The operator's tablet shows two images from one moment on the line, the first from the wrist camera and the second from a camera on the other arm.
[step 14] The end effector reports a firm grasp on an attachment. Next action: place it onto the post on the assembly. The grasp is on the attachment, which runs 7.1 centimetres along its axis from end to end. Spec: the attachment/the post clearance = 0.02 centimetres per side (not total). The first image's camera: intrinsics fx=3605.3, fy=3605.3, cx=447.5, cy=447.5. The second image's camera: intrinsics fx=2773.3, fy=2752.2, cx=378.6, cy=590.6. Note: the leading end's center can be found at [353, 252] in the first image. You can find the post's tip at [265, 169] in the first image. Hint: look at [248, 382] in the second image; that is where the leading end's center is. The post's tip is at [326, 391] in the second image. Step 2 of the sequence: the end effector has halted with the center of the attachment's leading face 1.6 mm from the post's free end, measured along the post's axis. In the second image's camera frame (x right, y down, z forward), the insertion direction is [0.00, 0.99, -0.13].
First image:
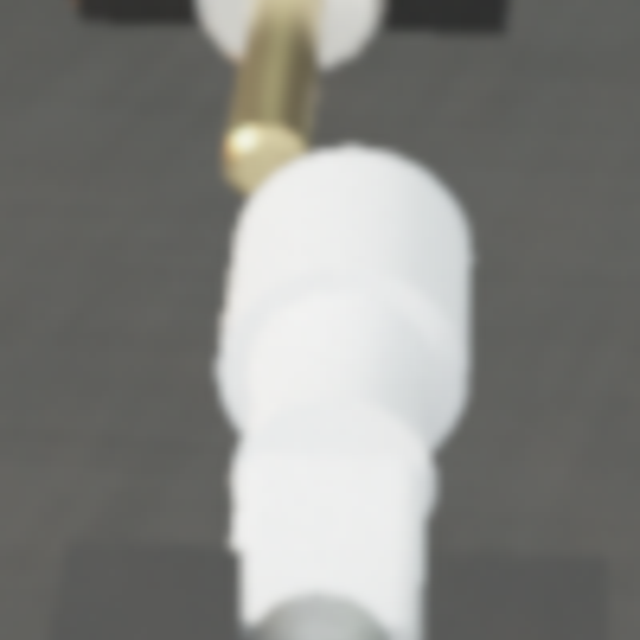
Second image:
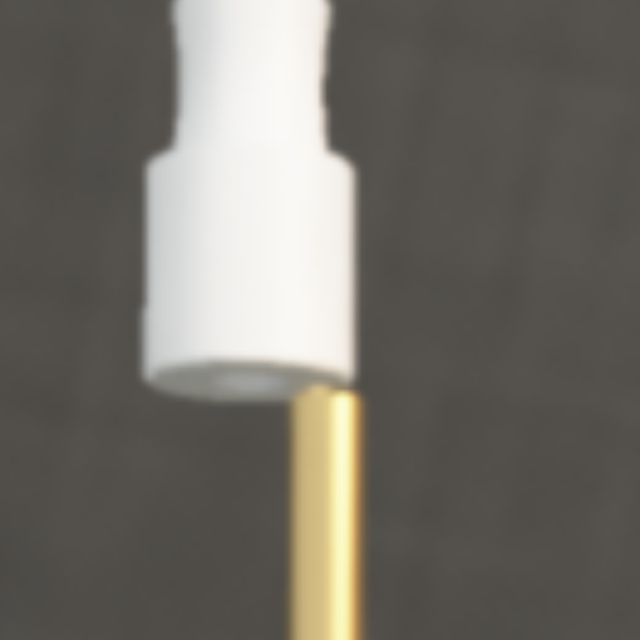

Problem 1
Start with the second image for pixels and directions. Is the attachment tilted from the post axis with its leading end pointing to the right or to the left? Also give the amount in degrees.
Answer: 0 degrees

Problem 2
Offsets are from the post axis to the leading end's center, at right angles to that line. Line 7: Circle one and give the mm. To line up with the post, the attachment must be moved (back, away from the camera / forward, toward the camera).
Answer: Forward, toward the camera, 4.9 mm

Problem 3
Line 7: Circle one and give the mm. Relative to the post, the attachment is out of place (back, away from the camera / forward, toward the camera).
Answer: Back, away from the camera, 4.9 mm

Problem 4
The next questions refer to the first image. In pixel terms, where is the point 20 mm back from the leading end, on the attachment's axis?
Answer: [339, 422]

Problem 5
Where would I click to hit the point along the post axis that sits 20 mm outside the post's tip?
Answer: [243, 332]

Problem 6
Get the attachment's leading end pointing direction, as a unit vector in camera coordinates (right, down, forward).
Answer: [0.02, -0.52, 0.85]

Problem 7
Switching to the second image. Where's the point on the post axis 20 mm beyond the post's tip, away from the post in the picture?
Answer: [327, 100]

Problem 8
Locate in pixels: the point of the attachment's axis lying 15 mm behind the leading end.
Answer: [250, 168]

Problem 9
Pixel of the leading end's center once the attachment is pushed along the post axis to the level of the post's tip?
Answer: [247, 405]

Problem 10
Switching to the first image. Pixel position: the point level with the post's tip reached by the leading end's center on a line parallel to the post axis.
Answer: [355, 239]

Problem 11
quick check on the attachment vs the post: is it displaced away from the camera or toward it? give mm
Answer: away from the camera, 4.1 mm
